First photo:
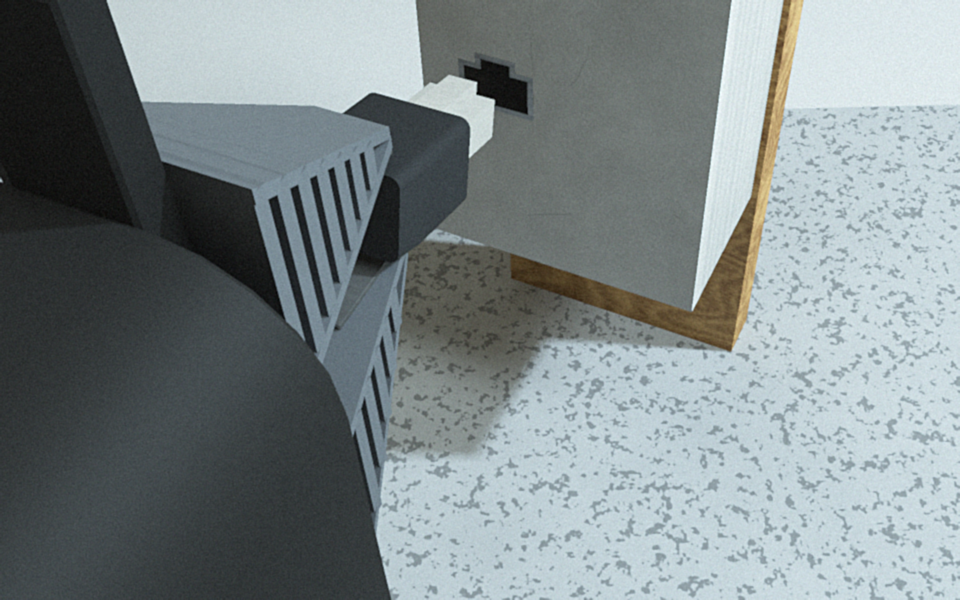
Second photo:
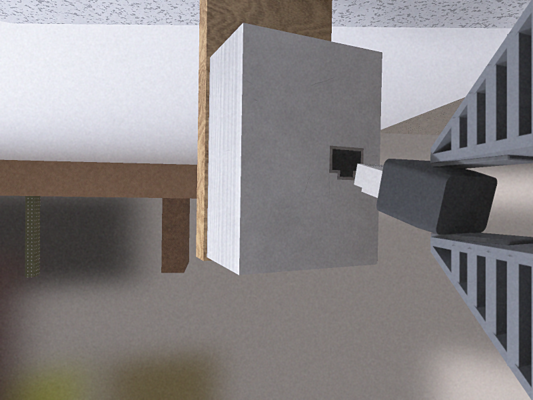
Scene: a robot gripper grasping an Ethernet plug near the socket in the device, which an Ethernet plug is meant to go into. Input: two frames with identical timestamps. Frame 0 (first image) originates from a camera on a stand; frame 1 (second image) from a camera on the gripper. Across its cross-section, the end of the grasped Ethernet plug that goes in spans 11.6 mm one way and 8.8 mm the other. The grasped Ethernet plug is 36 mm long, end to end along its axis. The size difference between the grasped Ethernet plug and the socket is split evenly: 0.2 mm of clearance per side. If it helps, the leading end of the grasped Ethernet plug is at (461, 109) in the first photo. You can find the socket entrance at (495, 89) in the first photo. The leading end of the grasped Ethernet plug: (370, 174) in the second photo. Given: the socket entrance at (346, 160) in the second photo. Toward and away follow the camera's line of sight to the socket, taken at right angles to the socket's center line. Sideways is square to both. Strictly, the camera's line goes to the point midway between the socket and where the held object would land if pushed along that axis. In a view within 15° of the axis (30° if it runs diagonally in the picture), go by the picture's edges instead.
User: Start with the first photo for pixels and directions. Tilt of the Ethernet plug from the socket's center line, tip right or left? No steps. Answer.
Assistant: right

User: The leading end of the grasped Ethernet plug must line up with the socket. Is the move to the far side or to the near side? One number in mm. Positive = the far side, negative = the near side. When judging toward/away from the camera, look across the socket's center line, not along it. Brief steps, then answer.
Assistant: The first photo: tip at (461, 109), socket at (495, 89)
The second photo: tip at (370, 174), socket at (346, 160)
Let g be the gap along the axis, d the offset away from the first photo's camera, and s the offset to the right in the first photo
s ≈ -2.5 mm
In the first photo it looks 5.9 mm out along the axis: 0.72 g + 0.7 d + 0.01 s = 5.9
In the second photo it looks 5.3 mm across the axis (down is positive): -0.78 d - 0.63 s = 5.3
Solving: g = 12.9 mm, d = -4.8 mm
So: 4.8

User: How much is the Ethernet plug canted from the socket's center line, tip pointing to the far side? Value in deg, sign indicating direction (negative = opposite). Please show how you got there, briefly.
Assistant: If it were straight, the Ethernet plug would be seen about 47° from end-on
It's seen about 36° from end-on
Its back end leans 47 - 36 = 11° to the near side, so its tip points to the far side
So: 11
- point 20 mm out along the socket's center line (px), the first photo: (441, 160)
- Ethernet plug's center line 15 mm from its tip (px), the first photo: (417, 146)
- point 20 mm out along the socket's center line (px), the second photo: (387, 155)
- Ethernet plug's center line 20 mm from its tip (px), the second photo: (416, 189)
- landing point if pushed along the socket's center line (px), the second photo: (345, 175)
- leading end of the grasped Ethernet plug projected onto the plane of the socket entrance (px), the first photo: (496, 64)
